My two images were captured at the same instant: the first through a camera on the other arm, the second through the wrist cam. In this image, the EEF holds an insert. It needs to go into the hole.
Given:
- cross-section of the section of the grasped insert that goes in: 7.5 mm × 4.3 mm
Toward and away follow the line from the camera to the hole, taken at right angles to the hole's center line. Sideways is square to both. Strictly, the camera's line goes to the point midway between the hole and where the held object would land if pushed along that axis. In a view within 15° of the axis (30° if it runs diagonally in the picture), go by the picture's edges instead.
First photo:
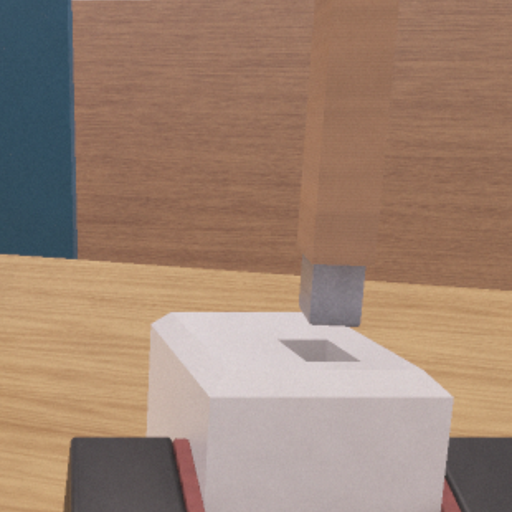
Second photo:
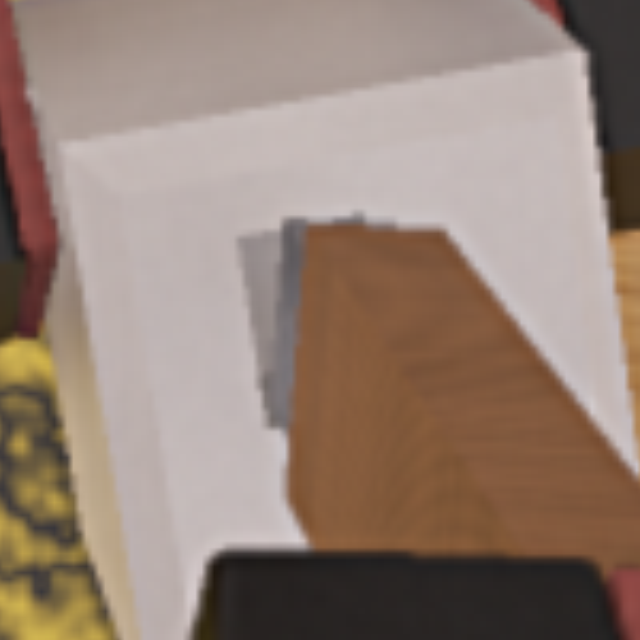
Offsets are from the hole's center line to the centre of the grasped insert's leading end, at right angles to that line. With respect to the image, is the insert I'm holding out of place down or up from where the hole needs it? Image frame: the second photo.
up

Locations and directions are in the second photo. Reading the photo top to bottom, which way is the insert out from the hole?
Toward the top

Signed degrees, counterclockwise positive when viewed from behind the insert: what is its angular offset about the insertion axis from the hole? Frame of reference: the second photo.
-13

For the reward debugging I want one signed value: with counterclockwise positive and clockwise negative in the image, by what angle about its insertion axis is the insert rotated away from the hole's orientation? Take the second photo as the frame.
-13°
